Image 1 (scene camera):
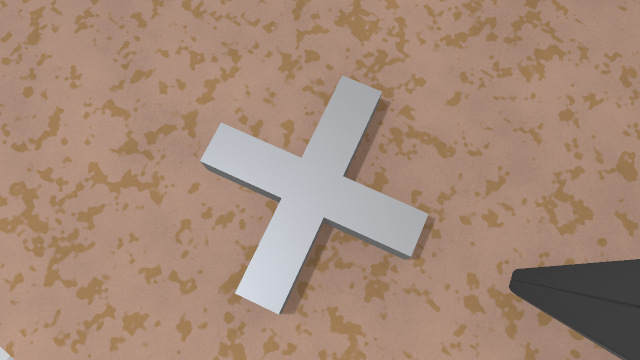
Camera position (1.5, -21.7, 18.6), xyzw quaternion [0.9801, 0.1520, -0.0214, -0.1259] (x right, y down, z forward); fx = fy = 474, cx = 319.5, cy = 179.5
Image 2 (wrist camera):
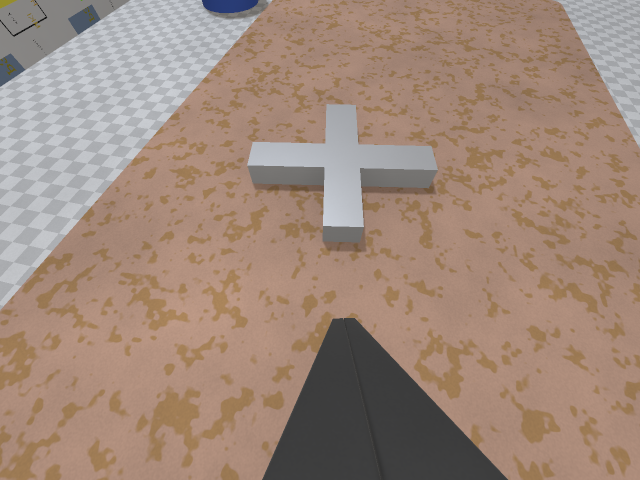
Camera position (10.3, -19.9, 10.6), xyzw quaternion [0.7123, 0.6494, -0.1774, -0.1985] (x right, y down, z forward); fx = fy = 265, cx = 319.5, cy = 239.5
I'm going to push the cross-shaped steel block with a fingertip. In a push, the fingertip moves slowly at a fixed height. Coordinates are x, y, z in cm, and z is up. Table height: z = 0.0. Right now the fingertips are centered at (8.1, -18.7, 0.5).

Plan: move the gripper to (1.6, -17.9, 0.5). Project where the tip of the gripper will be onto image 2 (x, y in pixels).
(342, 191)

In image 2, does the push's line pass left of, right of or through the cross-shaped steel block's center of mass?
Through it

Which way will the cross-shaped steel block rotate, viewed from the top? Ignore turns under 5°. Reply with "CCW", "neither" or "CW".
neither
